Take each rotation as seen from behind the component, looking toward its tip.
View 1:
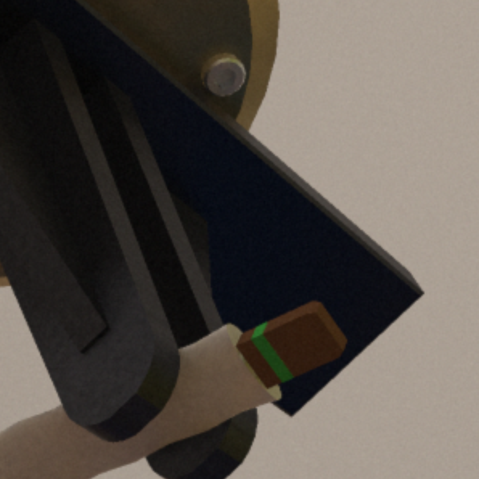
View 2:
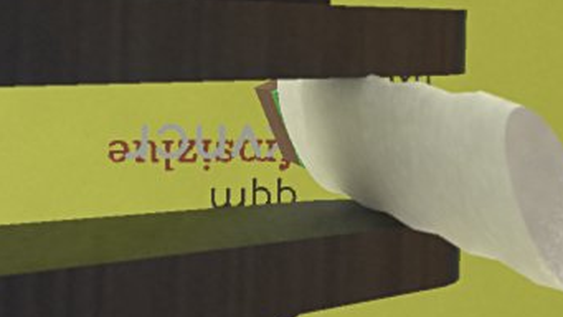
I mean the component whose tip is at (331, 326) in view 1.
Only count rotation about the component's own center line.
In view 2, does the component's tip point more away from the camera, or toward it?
Away

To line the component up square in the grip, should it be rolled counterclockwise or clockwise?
Clockwise
